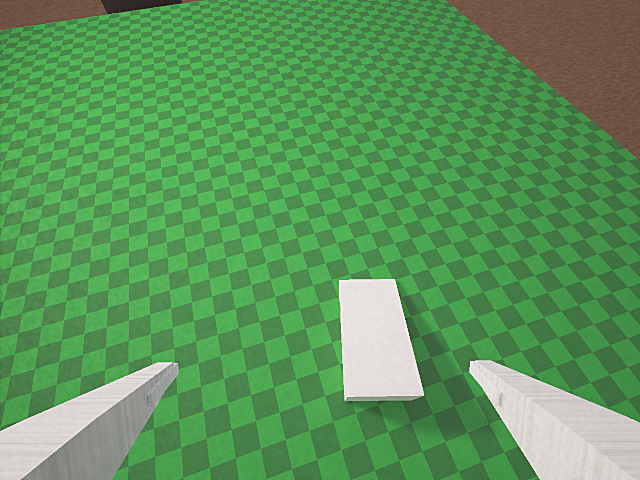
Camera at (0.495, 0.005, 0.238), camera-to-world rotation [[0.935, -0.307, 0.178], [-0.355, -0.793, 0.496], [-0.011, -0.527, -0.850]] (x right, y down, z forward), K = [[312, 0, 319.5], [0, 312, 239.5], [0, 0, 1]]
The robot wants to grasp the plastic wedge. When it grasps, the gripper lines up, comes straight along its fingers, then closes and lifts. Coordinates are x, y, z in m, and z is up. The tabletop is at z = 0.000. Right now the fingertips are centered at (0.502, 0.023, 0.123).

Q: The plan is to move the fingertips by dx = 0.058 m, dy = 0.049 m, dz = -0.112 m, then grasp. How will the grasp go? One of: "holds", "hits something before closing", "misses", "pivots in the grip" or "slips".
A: slips
